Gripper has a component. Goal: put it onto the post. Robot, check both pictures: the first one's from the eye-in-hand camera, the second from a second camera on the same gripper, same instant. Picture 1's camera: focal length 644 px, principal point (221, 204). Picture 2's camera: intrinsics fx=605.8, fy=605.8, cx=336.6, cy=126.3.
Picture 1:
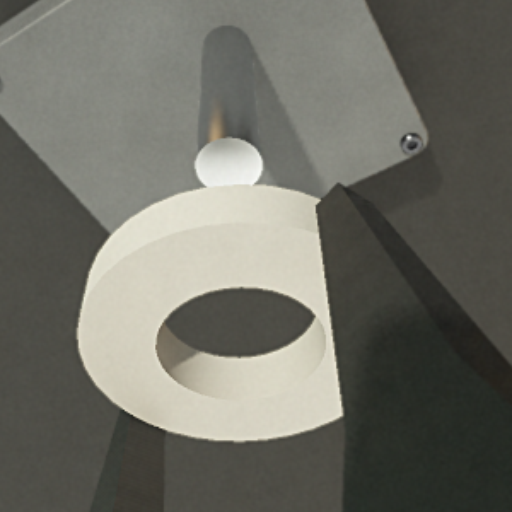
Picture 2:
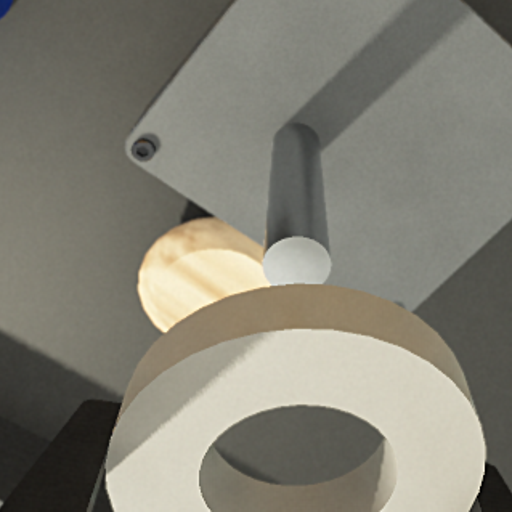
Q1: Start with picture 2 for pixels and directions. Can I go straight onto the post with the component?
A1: Yes. It's lined up and straight, so push it straight on.
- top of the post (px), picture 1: (228, 166)
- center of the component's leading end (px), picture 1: (239, 306)
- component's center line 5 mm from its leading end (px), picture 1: (240, 330)
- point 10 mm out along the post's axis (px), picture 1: (229, 196)
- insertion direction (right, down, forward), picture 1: [0.00, -0.61, 0.80]
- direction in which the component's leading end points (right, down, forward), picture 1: [-0.01, -0.61, 0.80]
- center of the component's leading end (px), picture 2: (299, 423)
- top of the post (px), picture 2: (296, 265)
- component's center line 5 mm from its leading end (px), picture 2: (299, 455)
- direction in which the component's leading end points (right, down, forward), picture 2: [-0.06, -0.38, 0.92]
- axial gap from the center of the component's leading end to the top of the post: 38 mm
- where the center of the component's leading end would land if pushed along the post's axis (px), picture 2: (297, 259)
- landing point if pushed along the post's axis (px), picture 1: (235, 168)
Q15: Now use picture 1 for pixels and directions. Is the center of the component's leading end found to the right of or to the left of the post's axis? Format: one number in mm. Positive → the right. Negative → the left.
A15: 1
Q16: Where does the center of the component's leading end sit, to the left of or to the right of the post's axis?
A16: right
